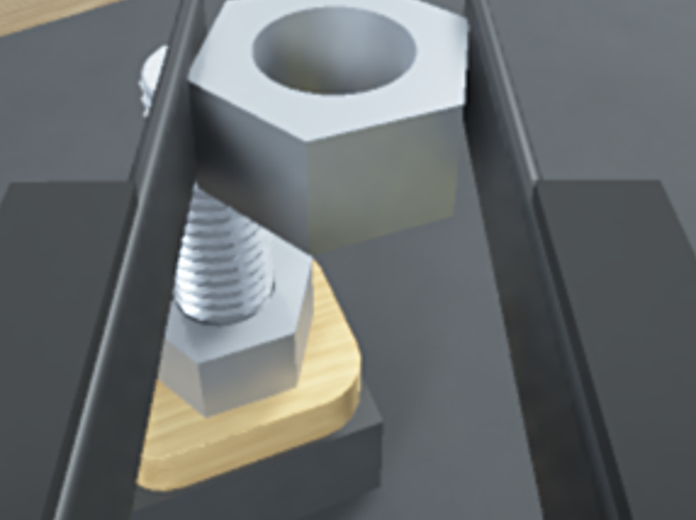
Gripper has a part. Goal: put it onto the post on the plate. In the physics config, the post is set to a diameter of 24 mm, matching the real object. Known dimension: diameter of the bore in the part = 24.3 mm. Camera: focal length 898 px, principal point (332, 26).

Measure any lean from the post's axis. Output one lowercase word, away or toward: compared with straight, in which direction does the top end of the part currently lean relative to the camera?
away
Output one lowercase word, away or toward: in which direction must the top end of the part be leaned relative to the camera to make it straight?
toward
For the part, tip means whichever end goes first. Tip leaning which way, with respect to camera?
Toward the camera.
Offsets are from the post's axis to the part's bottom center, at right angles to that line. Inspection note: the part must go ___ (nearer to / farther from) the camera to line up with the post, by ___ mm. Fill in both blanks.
Farther from, 39.1 mm
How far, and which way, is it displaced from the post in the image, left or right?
22.6 mm right
